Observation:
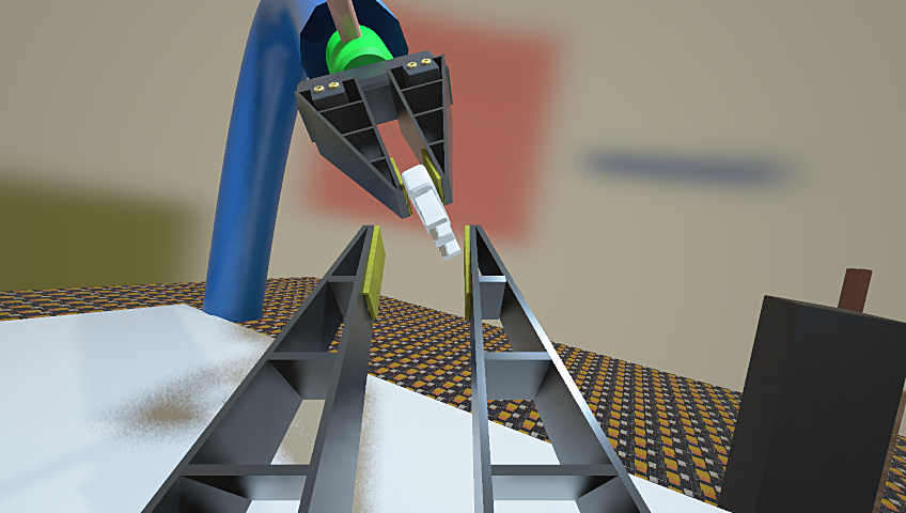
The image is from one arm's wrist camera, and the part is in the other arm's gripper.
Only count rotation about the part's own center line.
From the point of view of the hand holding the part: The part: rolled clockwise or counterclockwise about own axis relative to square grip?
Clockwise
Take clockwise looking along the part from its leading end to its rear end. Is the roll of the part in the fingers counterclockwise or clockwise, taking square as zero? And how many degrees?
Counterclockwise, 11°
